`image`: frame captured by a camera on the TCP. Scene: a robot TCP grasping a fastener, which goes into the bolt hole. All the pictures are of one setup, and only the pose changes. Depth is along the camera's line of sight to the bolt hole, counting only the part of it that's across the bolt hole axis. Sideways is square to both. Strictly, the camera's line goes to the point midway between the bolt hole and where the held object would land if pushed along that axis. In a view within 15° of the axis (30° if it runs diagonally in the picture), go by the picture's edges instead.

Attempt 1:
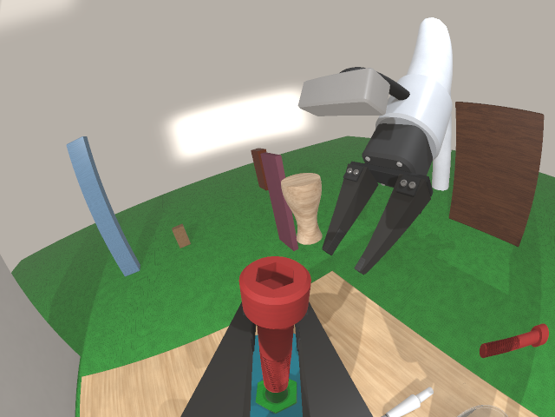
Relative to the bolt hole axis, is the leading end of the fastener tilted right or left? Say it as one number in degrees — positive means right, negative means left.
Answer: -10

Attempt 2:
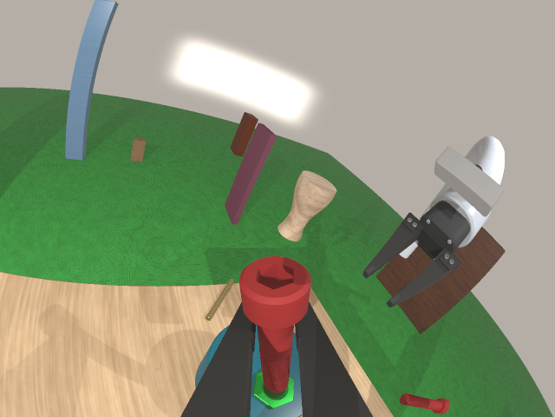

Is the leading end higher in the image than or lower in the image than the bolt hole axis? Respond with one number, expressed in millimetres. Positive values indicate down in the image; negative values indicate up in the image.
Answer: 0

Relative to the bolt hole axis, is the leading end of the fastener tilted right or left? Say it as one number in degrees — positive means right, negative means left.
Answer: +24

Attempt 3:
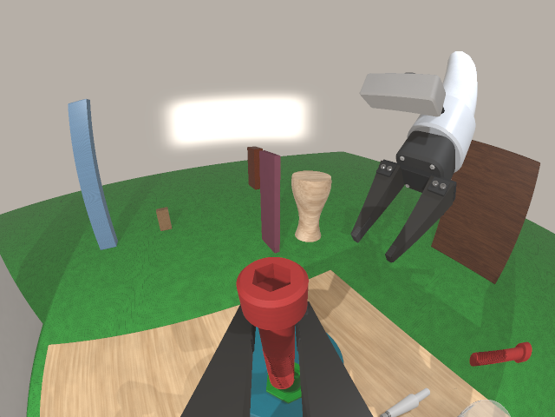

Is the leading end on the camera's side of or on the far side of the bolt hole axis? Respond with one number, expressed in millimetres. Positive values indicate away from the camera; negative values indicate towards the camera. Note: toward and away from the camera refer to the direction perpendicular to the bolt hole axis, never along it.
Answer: 0

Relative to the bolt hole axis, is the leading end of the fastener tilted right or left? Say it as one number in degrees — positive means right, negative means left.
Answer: +3

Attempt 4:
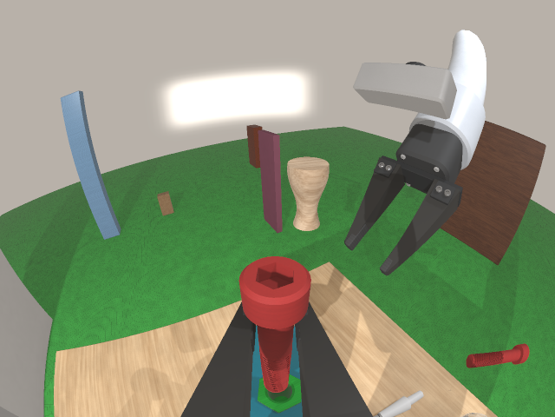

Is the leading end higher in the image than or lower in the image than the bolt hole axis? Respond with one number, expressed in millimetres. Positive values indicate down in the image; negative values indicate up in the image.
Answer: -4

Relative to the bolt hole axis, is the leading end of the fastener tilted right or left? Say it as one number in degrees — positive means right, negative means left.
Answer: -2

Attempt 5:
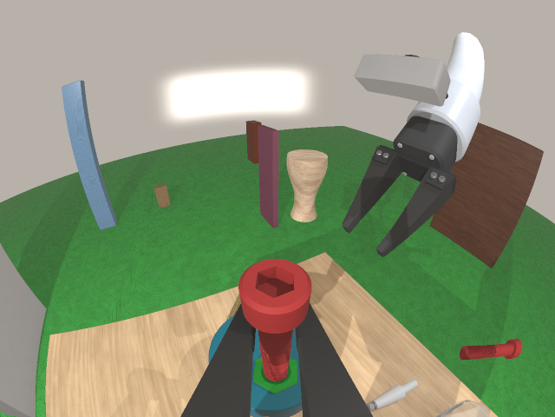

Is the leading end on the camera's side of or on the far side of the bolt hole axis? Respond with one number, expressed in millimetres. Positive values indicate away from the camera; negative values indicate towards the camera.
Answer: 0

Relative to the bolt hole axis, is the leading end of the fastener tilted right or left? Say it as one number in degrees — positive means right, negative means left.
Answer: 0

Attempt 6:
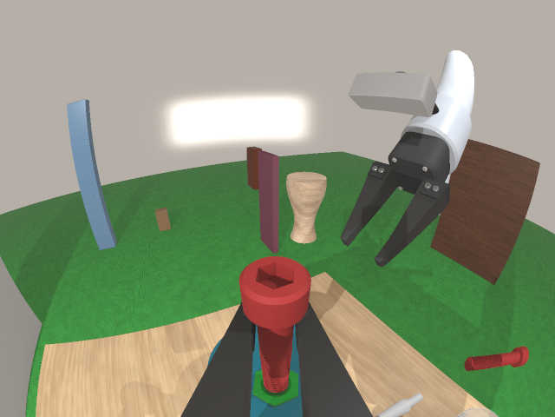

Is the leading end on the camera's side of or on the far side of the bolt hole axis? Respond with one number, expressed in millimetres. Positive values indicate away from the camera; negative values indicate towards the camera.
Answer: 0

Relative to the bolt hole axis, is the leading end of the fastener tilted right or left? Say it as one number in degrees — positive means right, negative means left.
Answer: 0

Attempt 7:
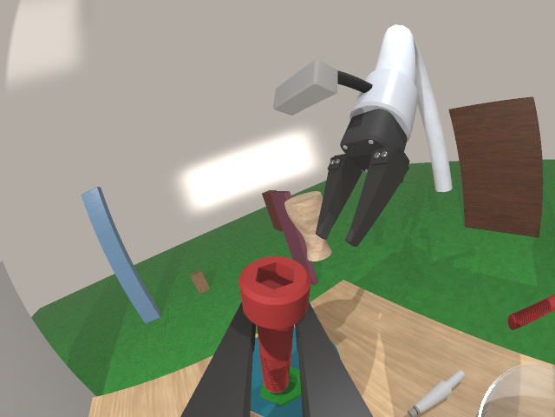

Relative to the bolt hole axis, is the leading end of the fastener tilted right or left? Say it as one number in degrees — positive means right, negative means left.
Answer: -12
